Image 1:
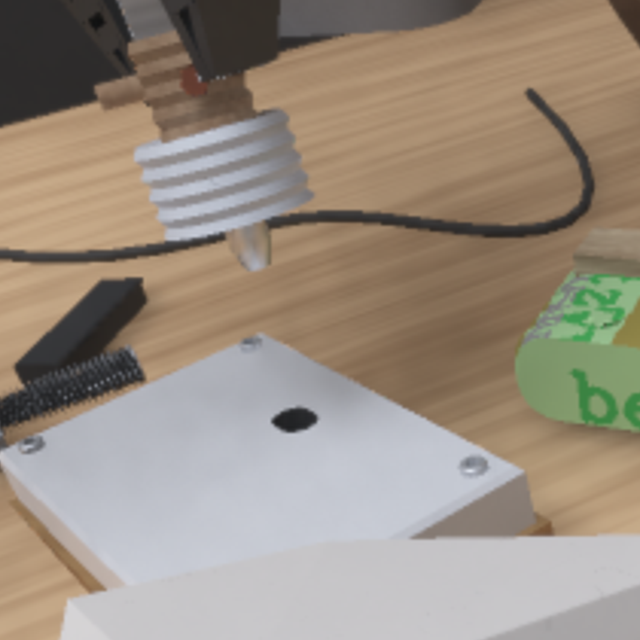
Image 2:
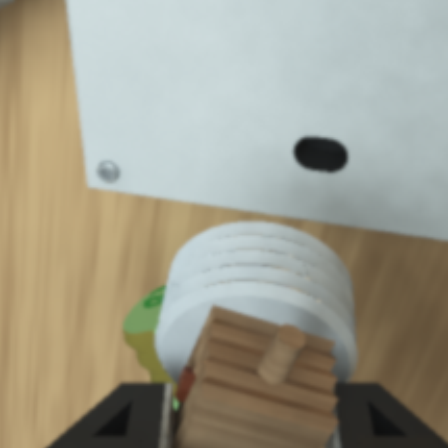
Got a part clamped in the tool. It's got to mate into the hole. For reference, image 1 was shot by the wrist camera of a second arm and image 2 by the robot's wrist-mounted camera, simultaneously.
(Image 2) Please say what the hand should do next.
Swing the part's rear end 10 degrees to the left, pivoting on its tip. Twist it 19 degrees anticlockwise, as seen from its rear end. Shift the part 3.2 mm to the right and 2.1 mm nearer to the camera. Then slide it straight in.

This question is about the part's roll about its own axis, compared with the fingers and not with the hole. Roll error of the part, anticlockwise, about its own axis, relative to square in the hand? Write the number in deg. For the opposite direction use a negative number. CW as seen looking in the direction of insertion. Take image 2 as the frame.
-19

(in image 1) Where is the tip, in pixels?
[258, 266]

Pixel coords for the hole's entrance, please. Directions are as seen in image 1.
[294, 419]

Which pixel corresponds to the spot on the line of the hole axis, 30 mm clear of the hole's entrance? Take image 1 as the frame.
[236, 250]

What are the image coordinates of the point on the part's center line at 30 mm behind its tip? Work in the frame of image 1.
[182, 55]

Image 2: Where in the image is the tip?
[263, 253]

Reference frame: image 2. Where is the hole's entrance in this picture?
[320, 154]

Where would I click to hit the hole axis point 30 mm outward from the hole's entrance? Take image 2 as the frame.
[285, 260]

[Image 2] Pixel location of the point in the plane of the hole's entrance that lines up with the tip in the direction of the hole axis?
[299, 158]

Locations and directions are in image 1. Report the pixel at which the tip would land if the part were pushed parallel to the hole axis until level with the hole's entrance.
[311, 423]
